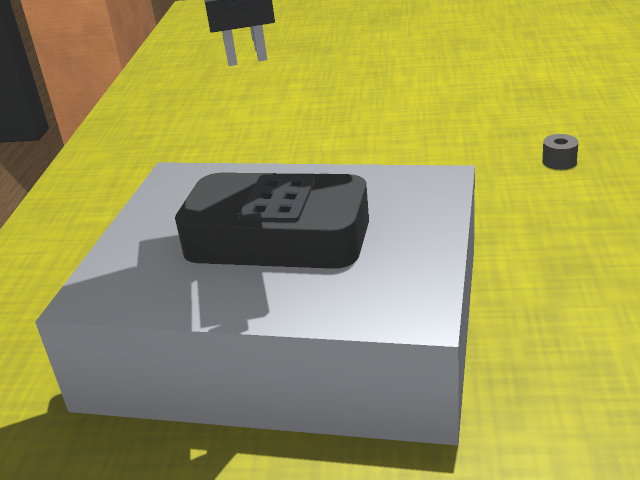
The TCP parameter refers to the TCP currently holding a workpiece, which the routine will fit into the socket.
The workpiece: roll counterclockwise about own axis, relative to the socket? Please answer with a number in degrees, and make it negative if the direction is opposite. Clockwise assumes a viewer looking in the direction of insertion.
21.1
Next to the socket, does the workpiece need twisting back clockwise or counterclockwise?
clockwise
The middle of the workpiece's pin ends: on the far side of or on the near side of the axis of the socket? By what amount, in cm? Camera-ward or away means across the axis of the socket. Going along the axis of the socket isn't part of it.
1.40 cm to the near side
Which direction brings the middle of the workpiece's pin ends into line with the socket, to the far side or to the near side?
far side
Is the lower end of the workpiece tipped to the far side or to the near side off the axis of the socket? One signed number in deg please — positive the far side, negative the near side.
0.5
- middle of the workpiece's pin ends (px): (245, 51)
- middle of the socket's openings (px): (278, 195)
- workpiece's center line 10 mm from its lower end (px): (241, 27)
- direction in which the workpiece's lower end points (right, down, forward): [0.10, 0.83, 0.55]
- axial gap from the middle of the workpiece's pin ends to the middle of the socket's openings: 7.70 cm
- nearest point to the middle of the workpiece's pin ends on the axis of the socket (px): (255, 38)
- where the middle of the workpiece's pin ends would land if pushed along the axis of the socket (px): (269, 211)
